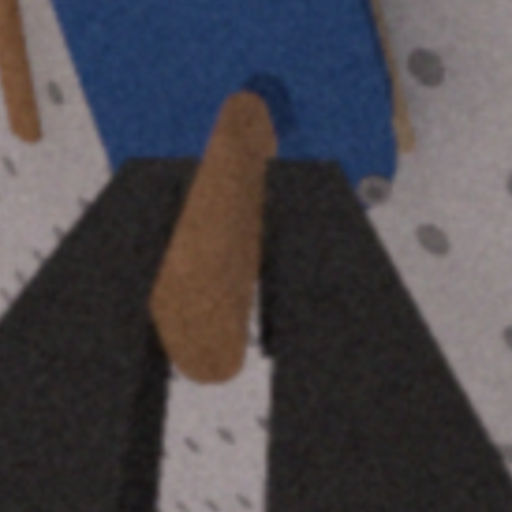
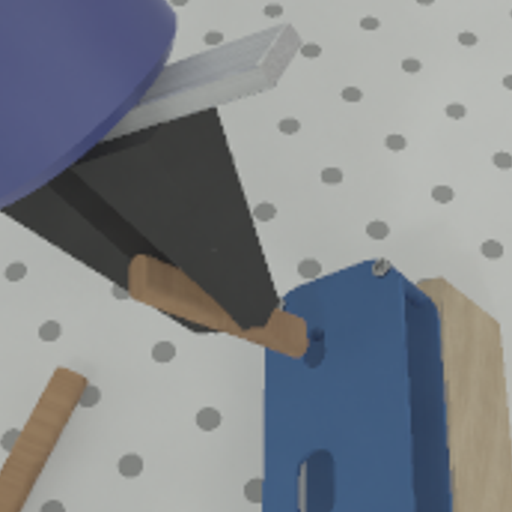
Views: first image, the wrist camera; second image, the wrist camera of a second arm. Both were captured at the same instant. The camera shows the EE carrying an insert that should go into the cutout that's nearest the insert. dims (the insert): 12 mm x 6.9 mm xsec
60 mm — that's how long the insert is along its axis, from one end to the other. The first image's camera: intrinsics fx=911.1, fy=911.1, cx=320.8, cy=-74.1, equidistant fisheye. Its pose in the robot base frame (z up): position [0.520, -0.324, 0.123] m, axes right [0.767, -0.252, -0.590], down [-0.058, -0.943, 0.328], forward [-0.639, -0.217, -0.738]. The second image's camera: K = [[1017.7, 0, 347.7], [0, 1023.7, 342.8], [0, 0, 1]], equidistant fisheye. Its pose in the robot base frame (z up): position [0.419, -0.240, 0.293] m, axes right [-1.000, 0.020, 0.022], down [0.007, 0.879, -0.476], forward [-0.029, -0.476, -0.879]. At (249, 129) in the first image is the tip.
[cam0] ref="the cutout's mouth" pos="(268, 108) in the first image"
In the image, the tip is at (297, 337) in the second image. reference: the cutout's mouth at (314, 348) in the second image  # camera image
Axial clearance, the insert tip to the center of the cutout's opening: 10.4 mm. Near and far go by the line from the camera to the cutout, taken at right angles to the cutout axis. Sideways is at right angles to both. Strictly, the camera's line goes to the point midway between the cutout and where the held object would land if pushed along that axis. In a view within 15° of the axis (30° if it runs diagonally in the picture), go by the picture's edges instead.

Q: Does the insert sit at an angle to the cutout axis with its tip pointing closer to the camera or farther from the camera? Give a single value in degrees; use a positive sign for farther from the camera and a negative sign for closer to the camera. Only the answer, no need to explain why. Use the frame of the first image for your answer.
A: 9
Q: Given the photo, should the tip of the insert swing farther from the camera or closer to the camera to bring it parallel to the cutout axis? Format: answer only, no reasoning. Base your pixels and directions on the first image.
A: Closer
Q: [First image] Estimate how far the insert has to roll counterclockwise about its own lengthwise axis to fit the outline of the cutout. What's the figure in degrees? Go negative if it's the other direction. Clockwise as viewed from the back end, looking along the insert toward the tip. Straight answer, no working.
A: -1
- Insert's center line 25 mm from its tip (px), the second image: (236, 314)
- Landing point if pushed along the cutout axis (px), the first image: (256, 101)
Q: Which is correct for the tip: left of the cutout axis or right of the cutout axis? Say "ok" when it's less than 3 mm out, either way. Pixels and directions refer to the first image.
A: ok
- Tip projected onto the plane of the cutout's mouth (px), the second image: (318, 351)
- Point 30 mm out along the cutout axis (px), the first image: (246, 204)
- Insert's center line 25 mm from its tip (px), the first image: (233, 190)
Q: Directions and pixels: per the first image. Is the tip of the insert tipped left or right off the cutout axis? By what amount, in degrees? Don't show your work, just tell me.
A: 0°
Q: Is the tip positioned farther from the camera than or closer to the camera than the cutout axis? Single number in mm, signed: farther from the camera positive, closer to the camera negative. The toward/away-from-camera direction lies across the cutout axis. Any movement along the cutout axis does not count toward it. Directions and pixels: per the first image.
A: -0.7
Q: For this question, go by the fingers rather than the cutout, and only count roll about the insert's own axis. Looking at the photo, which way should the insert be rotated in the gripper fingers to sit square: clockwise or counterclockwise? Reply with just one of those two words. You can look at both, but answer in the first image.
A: clockwise
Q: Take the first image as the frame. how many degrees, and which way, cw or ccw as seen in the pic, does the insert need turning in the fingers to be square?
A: 15° cw
